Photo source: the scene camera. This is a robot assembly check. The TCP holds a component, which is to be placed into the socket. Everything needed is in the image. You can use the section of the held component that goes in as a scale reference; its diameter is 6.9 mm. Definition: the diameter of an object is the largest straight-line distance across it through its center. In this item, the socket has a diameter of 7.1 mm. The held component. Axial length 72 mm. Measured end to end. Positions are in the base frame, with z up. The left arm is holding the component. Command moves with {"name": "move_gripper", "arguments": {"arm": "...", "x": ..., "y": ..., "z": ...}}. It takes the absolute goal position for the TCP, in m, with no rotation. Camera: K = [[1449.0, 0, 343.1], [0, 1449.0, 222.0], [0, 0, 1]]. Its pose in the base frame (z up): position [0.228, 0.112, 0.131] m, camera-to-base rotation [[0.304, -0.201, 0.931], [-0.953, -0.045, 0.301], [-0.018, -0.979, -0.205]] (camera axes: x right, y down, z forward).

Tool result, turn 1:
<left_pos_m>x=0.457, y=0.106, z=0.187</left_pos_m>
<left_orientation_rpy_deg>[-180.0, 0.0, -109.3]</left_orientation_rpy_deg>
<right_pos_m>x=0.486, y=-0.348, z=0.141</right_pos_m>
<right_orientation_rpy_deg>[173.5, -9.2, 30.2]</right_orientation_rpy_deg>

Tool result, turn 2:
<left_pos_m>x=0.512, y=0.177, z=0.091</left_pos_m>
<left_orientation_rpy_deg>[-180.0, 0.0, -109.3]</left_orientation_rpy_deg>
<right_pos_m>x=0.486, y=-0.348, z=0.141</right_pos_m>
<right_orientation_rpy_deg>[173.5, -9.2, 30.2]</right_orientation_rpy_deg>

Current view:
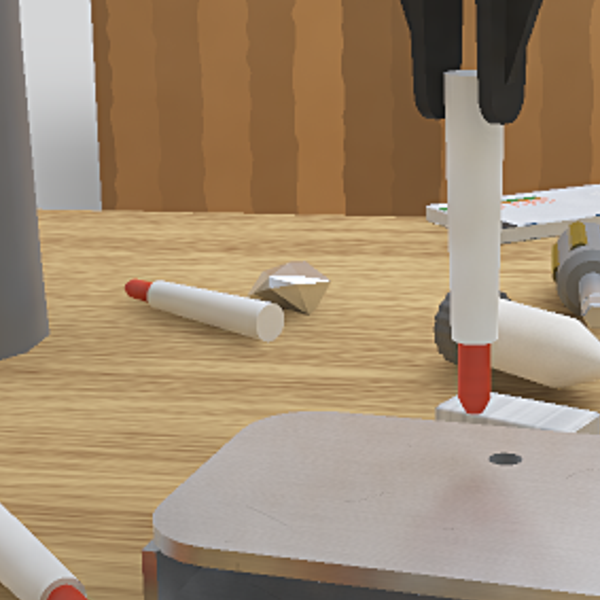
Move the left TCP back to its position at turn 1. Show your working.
Now at x=0.512, y=0.177, z=0.091
Move by x=-0.055, y=-0.071, z=0.096
x: 0.512 - 0.055 = 0.457
y: 0.177 - 0.071 = 0.106
z: 0.091 + 0.096 = 0.187
Answer: {"name": "move_gripper", "arguments": {"arm": "left", "x": 0.457, "y": 0.106, "z": 0.187}}
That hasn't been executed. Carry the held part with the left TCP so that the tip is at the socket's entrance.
{"name": "move_gripper", "arguments": {"arm": "left", "x": 0.509, "y": 0.170, "z": 0.082}}
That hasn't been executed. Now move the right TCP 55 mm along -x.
{"name": "move_gripper", "arguments": {"arm": "right", "x": 0.431, "y": -0.348, "z": 0.141}}
